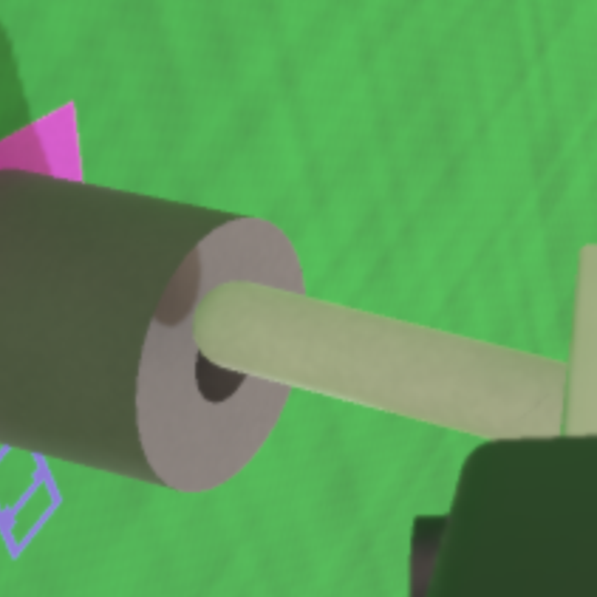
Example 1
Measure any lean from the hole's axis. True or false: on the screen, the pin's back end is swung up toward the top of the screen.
False

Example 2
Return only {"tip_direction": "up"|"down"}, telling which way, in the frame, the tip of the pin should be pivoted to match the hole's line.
{"tip_direction": "down"}

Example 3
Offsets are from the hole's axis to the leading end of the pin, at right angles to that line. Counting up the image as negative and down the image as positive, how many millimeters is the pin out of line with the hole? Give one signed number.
-2.2 mm

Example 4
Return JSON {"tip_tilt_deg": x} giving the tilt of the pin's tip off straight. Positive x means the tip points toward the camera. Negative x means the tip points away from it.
{"tip_tilt_deg": 3}

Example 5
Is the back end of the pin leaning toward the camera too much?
No

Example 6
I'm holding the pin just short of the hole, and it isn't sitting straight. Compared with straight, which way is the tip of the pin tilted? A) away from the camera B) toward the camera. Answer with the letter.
B

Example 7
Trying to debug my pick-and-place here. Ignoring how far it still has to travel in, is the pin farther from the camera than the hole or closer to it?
Closer

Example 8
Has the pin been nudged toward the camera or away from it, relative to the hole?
Toward it

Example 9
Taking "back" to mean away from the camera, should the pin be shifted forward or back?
back
